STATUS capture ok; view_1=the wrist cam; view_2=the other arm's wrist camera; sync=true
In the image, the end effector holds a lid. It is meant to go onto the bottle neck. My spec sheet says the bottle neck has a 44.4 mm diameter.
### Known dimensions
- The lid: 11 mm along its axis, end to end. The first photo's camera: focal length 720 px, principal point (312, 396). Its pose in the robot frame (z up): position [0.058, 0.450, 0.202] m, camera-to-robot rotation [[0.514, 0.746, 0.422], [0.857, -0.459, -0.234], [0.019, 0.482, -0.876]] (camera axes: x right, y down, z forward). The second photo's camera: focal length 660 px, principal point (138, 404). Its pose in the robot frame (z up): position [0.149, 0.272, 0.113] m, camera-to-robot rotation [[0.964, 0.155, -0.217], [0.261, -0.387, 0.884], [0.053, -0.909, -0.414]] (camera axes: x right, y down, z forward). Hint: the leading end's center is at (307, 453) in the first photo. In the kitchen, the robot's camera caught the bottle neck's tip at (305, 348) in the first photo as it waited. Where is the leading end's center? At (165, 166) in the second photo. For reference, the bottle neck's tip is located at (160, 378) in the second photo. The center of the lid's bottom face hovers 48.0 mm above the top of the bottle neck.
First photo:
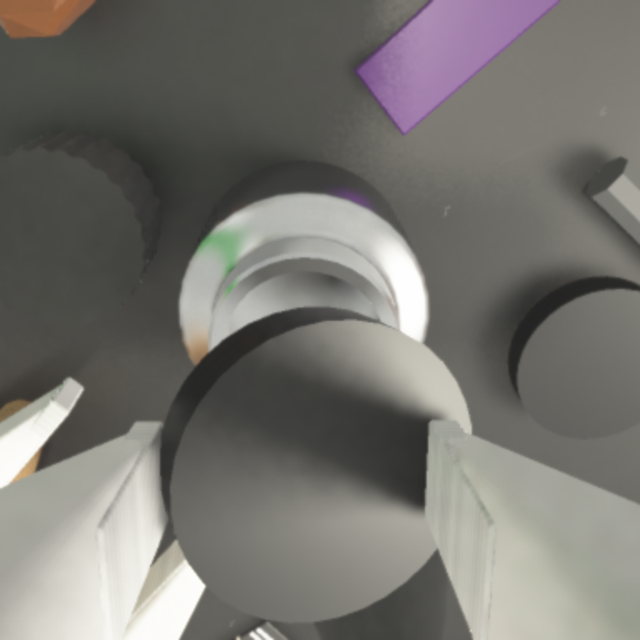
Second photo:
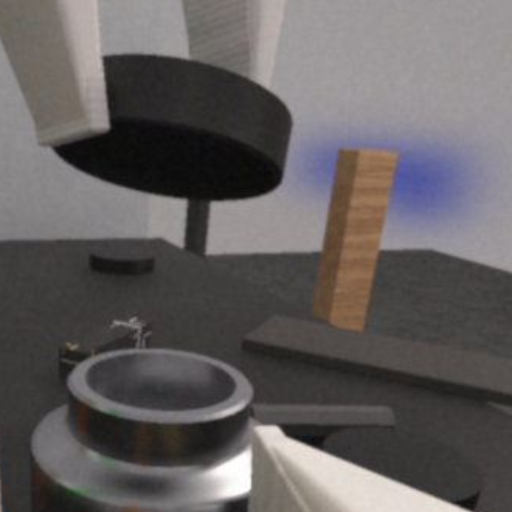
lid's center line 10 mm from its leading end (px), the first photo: (329, 476)
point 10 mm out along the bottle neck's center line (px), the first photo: (305, 367)
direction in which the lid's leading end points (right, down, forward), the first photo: [-0.35, -0.29, 0.89]
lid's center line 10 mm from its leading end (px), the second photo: (173, 119)
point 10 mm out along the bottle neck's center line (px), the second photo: (163, 339)
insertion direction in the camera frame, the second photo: [-0.05, 0.91, 0.41]
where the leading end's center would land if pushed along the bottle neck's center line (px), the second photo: (151, 375)
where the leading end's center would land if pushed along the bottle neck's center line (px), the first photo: (304, 336)
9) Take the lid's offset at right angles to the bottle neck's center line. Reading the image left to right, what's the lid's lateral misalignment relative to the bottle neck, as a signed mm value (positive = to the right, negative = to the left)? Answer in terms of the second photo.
-2.3 mm
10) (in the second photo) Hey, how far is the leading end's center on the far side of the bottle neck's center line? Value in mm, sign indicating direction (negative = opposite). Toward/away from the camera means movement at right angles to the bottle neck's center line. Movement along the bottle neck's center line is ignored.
1.9
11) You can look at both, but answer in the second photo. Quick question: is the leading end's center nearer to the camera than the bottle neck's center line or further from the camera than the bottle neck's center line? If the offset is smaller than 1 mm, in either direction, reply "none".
further
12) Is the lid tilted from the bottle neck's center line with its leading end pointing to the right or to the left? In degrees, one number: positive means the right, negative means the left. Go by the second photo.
-6
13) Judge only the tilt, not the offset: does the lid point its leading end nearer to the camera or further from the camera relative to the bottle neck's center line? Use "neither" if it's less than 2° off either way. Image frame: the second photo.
nearer
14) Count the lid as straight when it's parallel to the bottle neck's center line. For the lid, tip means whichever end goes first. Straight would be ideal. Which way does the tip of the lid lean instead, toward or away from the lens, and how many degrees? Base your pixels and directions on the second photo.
Toward the lens, 21°
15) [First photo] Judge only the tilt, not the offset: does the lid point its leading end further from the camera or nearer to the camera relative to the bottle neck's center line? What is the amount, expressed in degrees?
10° further
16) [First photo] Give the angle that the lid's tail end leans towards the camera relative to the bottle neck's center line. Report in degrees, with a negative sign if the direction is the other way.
10
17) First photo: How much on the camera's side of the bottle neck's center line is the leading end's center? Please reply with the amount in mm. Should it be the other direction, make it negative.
3.0
